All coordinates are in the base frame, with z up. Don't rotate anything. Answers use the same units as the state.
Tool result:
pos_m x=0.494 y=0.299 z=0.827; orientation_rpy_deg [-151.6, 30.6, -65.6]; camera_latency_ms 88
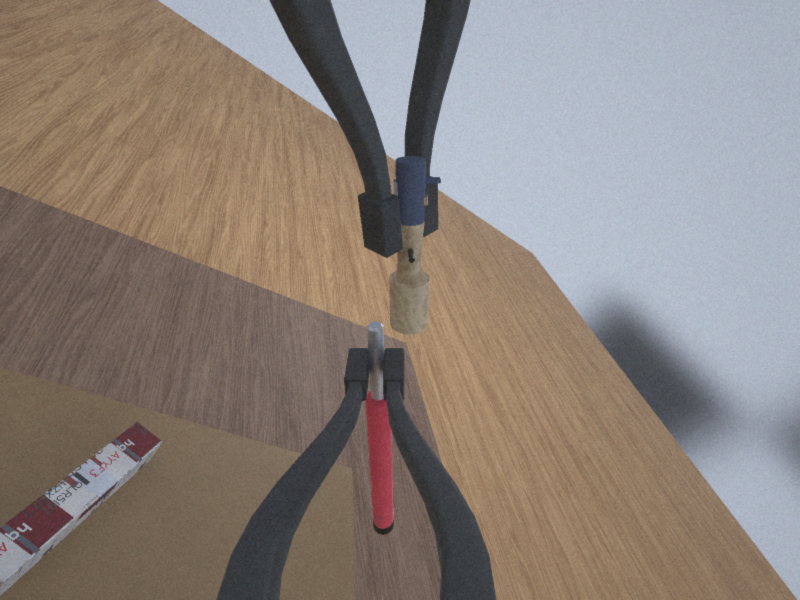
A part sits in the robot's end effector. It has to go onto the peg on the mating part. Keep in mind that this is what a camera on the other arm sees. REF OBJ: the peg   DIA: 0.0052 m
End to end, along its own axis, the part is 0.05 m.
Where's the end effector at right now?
x=0.494 y=0.299 z=0.827
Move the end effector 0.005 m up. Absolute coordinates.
x=0.494 y=0.299 z=0.832
